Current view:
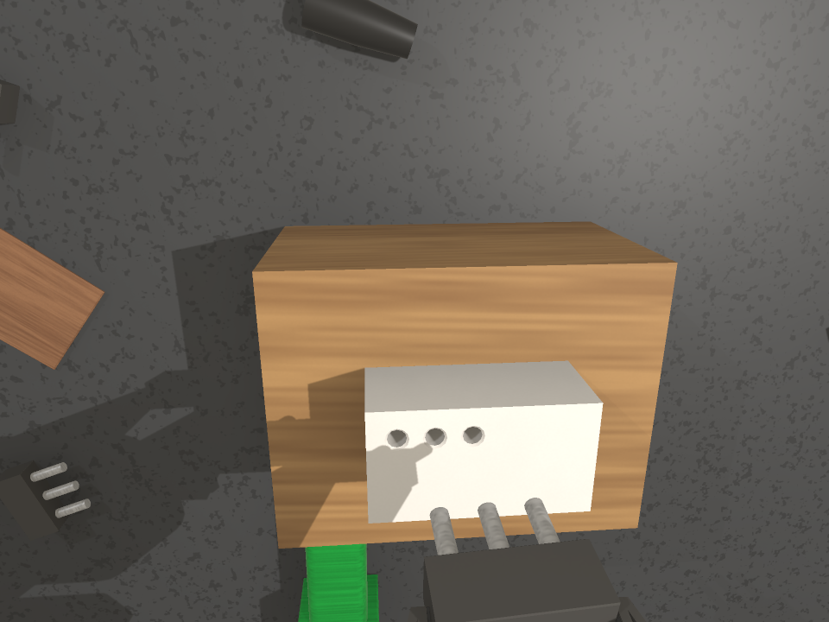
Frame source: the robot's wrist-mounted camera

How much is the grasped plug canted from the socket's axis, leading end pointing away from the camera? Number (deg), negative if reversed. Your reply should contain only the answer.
-10

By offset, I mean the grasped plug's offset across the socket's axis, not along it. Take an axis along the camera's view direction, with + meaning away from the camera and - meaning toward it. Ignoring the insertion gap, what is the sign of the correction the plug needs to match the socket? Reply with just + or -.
+
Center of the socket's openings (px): (435, 438)
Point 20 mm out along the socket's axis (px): (443, 476)
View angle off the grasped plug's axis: 49°

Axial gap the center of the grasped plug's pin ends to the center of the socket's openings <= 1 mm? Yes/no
No
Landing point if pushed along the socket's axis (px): (461, 427)
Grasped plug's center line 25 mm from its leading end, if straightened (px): (510, 587)
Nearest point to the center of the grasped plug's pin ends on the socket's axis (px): (453, 522)
